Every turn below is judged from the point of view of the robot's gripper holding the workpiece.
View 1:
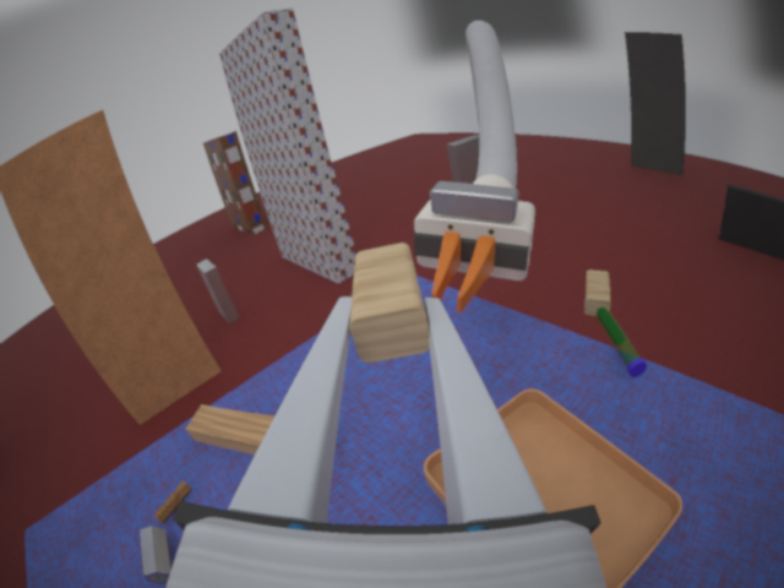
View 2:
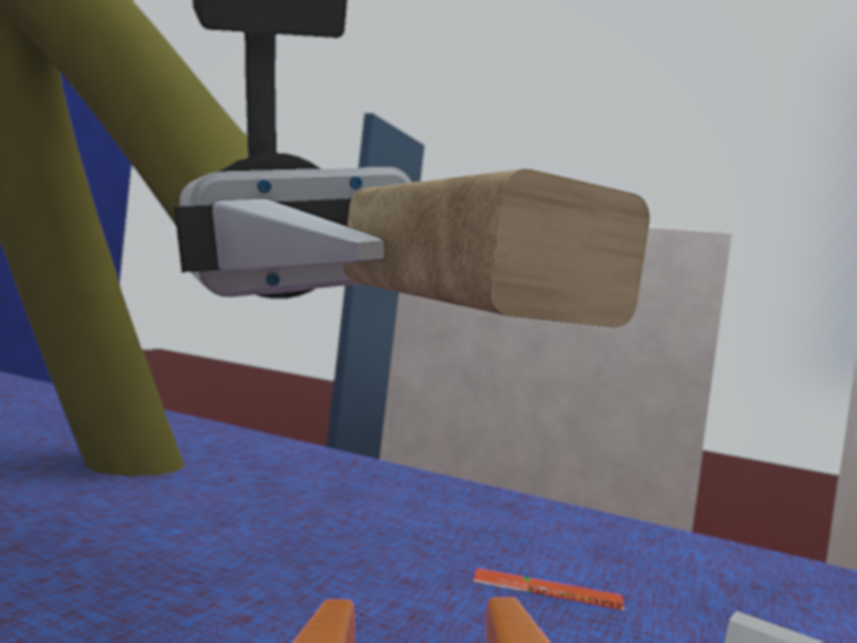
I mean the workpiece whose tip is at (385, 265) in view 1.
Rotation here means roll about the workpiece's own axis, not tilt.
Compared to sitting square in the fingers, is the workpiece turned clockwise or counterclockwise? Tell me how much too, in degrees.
counterclockwise, 12°

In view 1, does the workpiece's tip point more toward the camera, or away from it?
away

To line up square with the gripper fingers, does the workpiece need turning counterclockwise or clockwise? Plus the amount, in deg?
clockwise, 12°
